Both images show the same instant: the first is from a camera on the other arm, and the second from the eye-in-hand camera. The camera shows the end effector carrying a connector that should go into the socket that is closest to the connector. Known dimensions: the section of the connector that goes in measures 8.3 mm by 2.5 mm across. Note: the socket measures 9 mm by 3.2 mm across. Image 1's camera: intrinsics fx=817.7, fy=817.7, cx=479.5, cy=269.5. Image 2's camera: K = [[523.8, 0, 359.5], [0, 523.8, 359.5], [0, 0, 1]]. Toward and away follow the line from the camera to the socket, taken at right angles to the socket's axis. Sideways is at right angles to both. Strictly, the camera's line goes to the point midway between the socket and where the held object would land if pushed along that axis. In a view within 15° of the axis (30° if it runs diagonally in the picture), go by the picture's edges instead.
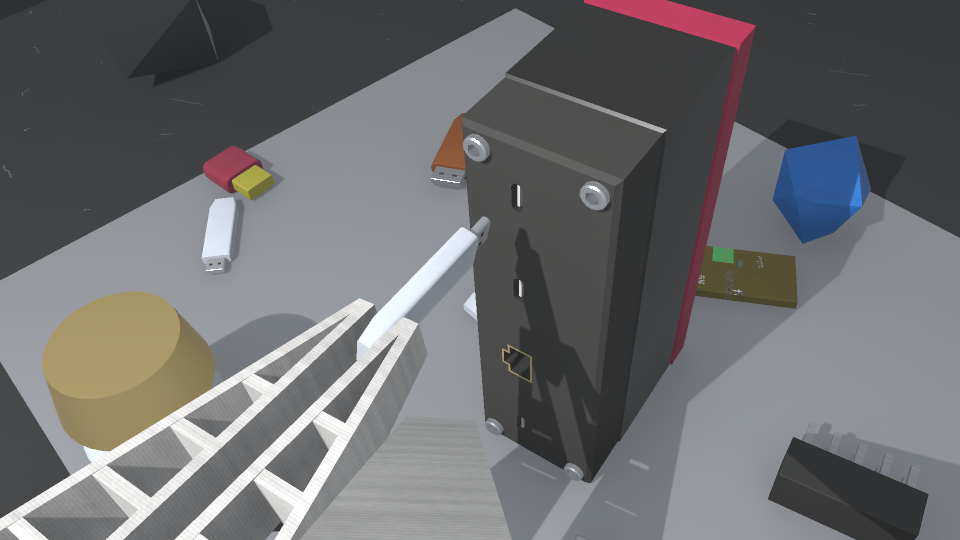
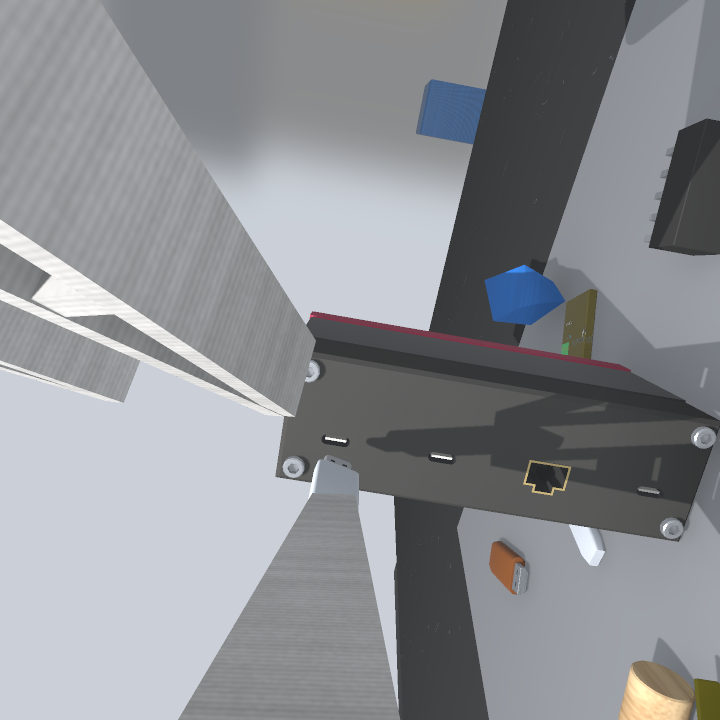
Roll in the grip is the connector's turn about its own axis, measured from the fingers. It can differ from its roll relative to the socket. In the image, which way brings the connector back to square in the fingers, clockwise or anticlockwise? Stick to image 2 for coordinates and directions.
anticlockwise

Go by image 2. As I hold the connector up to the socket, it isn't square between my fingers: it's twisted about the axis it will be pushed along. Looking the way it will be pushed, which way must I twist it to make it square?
Counterclockwise

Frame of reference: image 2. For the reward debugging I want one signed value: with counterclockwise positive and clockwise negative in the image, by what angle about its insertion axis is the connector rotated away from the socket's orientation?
-13°

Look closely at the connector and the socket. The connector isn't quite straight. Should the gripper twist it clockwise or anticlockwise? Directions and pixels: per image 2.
anticlockwise

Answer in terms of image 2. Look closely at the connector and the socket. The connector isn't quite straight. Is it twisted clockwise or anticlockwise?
clockwise

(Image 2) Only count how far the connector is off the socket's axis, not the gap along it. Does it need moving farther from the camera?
No.

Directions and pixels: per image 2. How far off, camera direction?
1.8 mm too far from the camera.

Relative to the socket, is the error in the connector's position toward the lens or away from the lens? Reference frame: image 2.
Away from the lens

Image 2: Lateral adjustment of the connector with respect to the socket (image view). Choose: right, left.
Left
